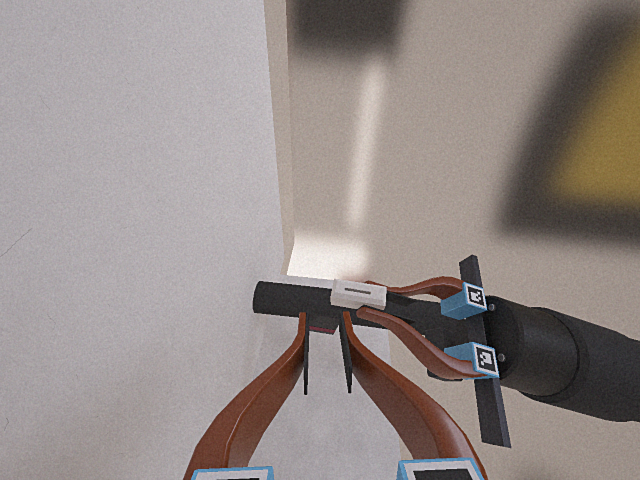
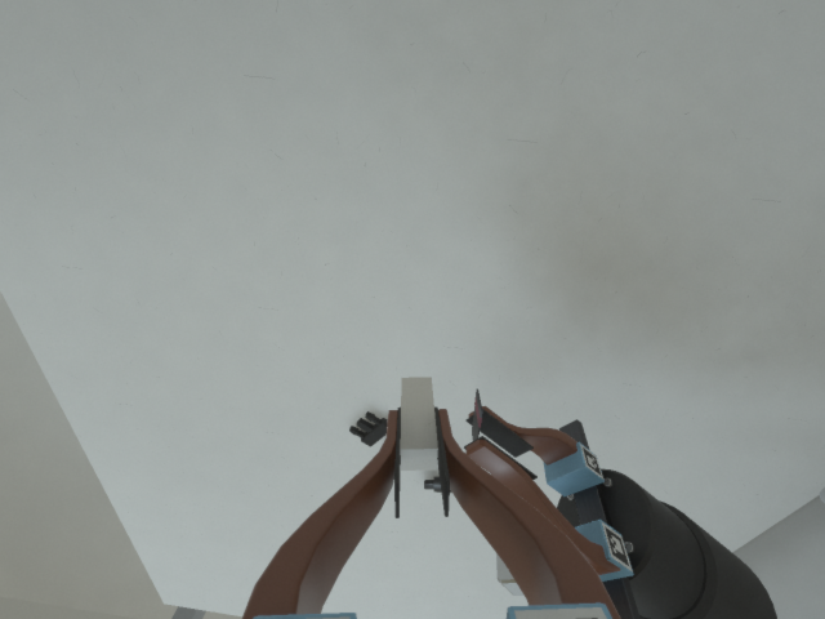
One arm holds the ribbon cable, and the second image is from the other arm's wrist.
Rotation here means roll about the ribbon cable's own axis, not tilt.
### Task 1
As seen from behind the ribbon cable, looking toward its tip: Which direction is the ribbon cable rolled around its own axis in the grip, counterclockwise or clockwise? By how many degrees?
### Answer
9° clockwise

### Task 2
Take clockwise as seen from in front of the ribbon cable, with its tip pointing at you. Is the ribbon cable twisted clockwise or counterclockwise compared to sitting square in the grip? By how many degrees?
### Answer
9° counterclockwise

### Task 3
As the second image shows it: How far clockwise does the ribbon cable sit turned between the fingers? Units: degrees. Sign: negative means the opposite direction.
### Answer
-9
